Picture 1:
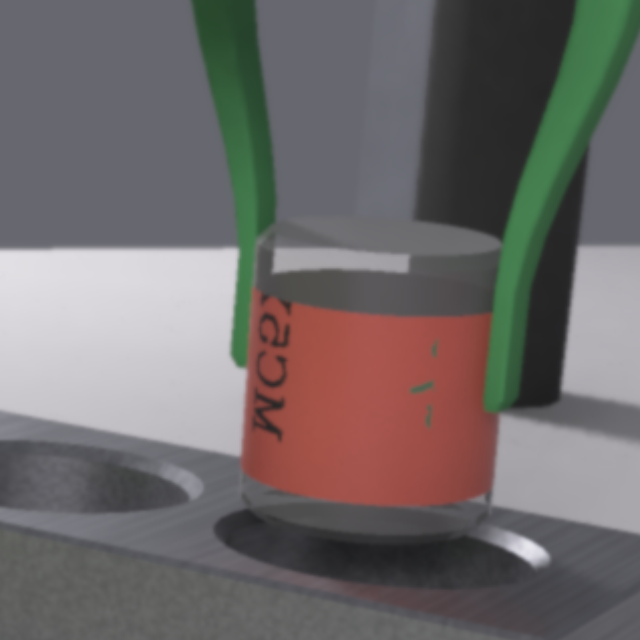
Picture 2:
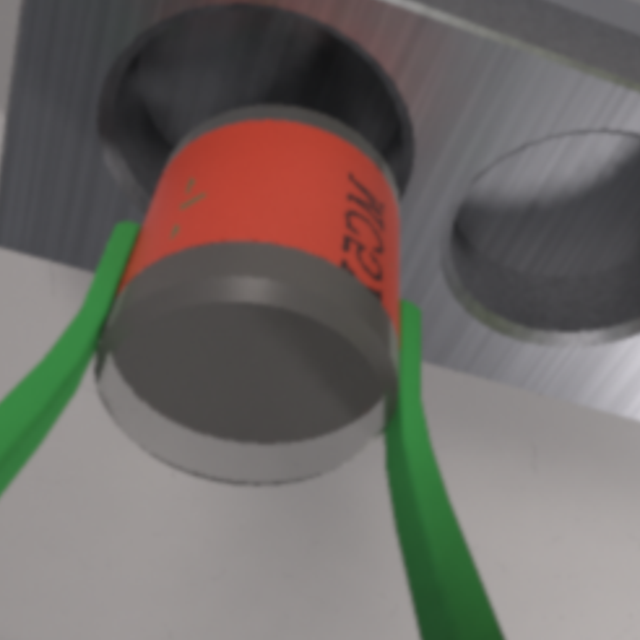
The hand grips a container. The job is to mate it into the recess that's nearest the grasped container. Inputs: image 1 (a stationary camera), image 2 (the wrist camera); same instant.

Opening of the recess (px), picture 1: (381, 543)
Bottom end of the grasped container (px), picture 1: (363, 513)
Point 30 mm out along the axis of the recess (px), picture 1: (401, 344)
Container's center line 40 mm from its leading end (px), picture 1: (384, 252)
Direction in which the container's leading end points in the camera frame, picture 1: [-0.06, 0.97, 0.25]
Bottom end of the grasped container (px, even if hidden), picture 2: (282, 199)
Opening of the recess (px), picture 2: (257, 147)
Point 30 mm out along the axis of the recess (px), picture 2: (225, 276)
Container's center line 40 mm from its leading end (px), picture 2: (248, 386)
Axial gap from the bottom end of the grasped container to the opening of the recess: 2.2 mm
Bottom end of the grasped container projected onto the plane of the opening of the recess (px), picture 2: (283, 191)
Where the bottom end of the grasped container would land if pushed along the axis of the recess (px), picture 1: (362, 527)
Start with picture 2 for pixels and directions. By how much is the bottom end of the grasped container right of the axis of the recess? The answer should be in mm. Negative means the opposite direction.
5.7
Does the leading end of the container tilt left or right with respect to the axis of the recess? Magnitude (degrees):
Left, 1°
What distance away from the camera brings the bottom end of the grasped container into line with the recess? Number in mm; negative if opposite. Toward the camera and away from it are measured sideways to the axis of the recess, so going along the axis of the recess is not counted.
-7.8
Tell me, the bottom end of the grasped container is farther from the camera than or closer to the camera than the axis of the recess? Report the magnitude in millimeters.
Farther, 7.8 mm
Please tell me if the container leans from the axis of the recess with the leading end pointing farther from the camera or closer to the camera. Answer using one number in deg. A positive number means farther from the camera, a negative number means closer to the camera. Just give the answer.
2
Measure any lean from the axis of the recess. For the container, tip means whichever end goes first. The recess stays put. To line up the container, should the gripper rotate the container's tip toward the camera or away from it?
Rotate the tip 2° toward the camera.
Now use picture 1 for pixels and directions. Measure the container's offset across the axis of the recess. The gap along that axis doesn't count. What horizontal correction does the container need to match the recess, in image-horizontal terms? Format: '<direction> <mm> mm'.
right 3.2 mm
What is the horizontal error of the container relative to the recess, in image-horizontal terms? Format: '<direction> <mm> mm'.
left 3.2 mm
